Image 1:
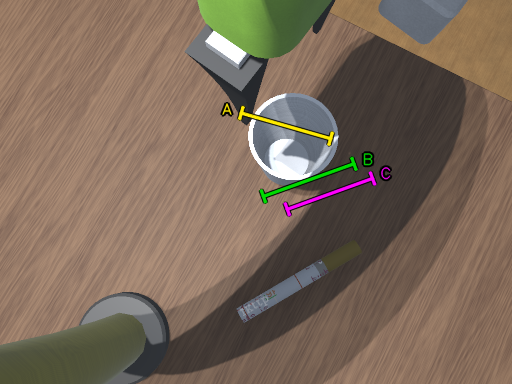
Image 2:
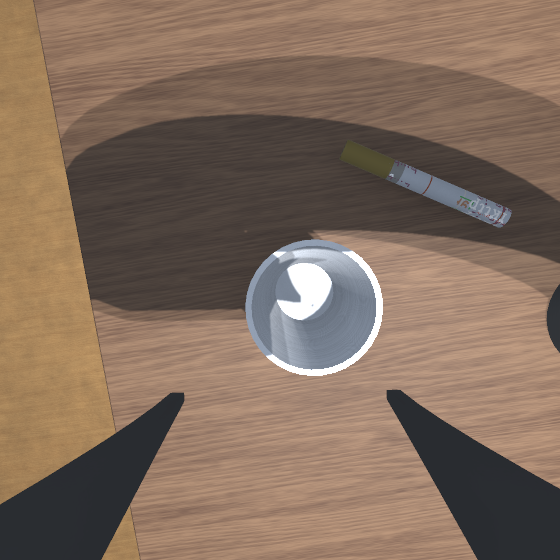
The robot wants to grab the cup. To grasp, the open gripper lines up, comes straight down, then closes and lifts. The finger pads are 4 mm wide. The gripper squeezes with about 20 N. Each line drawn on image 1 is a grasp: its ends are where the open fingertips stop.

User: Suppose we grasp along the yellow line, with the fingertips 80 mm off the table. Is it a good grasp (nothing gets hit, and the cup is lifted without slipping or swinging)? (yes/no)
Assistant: no
